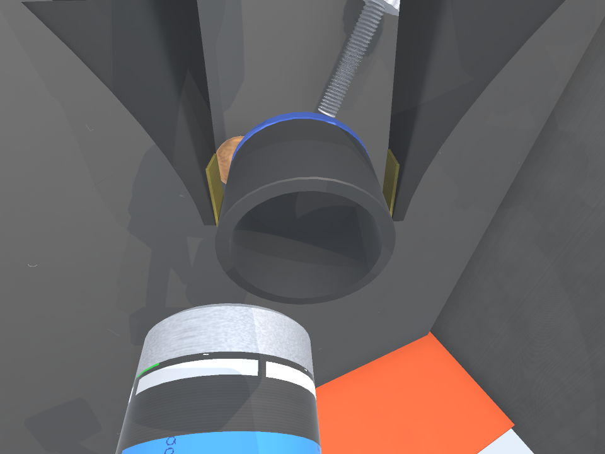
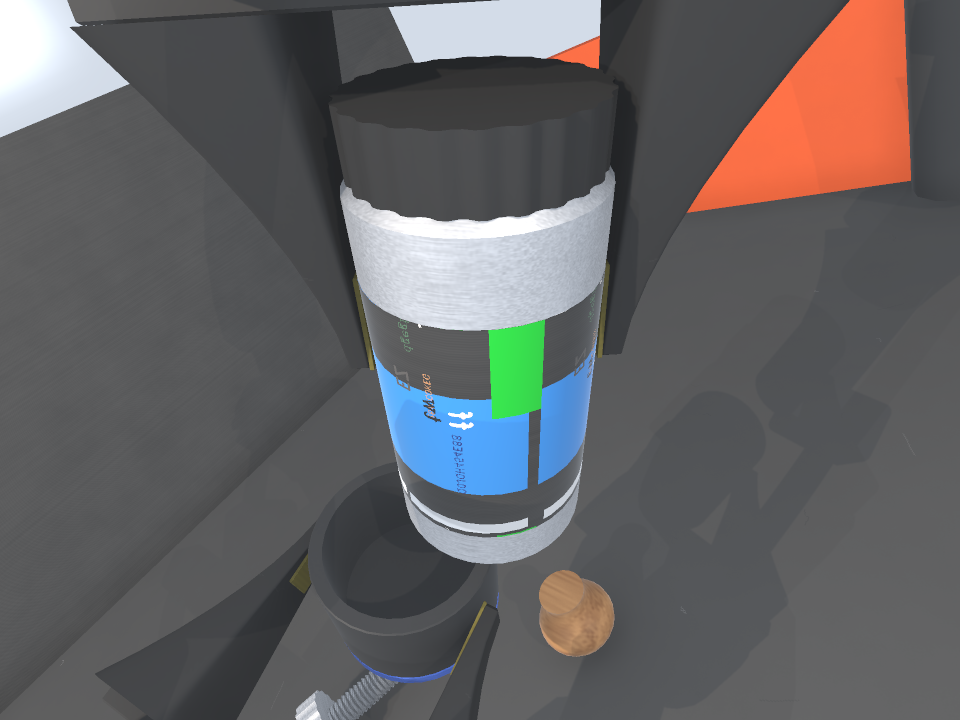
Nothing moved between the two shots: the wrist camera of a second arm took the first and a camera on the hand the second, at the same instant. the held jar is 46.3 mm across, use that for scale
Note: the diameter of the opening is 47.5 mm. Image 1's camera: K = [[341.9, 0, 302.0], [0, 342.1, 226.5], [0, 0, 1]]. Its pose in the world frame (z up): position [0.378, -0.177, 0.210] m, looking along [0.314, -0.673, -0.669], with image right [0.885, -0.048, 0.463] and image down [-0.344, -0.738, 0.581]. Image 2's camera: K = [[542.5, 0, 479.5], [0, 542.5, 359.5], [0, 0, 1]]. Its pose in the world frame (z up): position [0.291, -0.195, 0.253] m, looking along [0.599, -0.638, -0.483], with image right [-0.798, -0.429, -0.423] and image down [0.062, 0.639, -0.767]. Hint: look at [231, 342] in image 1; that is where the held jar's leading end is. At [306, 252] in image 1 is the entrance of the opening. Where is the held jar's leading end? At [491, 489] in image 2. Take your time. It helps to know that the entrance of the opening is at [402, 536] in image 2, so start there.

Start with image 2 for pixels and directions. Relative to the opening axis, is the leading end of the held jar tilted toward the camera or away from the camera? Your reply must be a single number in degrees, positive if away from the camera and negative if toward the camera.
-4.0
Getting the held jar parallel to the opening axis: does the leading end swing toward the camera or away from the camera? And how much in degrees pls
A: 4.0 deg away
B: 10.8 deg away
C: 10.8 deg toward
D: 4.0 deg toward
A
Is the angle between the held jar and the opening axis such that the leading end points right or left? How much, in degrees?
Left, 1.0 deg
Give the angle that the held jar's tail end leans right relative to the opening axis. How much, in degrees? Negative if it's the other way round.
1.0
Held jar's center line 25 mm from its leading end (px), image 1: [224, 440]
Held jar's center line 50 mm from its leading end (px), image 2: [484, 344]
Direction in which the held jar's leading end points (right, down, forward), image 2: [0.04, 0.77, 0.64]
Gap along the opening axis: 21 mm
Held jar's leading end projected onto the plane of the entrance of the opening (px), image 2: [493, 528]
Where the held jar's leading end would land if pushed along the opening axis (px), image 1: [237, 284]
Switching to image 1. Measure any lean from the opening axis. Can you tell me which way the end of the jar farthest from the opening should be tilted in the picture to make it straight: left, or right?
Left
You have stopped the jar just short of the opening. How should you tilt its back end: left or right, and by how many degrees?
Left, 2.1°
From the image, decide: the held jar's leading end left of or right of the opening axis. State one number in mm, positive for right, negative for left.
-22
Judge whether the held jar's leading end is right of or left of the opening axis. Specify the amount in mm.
Left, 22 mm
